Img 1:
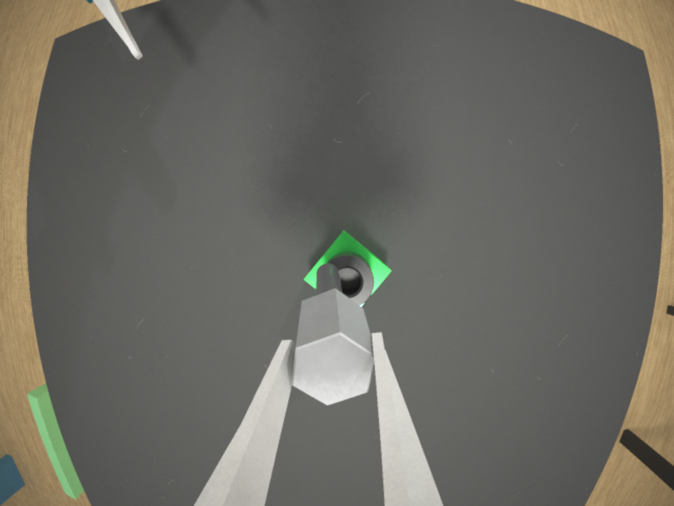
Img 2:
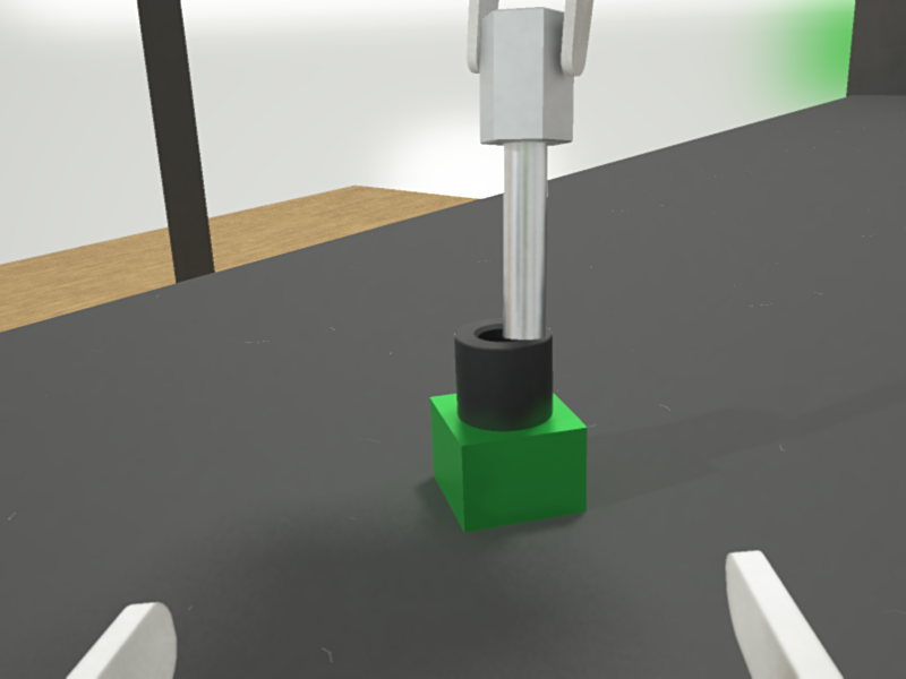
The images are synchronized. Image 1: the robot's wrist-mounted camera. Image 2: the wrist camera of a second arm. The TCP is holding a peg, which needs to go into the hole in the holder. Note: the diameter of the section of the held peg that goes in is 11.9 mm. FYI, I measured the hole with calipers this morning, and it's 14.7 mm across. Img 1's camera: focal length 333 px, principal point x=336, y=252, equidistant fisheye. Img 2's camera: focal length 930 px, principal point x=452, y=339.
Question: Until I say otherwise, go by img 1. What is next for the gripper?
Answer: Swing the peg's back end 5° to the left and 10° toward the top of the picture, pivoting on its tip. Move the peg 10.0 mm to the right and 4.5 mm toward the bottom of the picture. Then slide it straight in.
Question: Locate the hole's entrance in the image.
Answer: x=347, y=282
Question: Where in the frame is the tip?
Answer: x=327, y=274
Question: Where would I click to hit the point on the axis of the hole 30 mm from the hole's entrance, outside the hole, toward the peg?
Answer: x=346, y=294
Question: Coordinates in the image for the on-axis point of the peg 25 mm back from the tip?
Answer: x=328, y=292
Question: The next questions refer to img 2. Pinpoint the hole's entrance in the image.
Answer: x=503, y=332
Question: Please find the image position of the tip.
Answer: x=524, y=336
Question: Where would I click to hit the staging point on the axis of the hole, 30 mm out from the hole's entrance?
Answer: x=500, y=230
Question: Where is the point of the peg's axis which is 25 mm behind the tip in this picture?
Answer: x=524, y=246
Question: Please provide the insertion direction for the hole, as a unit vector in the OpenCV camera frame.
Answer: [0.04, 0.94, 0.32]
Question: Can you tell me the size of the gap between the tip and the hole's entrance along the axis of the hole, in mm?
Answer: 1.9
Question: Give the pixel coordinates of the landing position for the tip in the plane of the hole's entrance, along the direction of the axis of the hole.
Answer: x=524, y=342
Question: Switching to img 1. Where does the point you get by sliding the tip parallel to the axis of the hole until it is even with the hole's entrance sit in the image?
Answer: x=327, y=273
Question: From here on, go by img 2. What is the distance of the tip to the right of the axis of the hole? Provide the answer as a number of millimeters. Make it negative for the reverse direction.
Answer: 6.0
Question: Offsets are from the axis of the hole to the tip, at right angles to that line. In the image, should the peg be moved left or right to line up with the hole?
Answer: Left
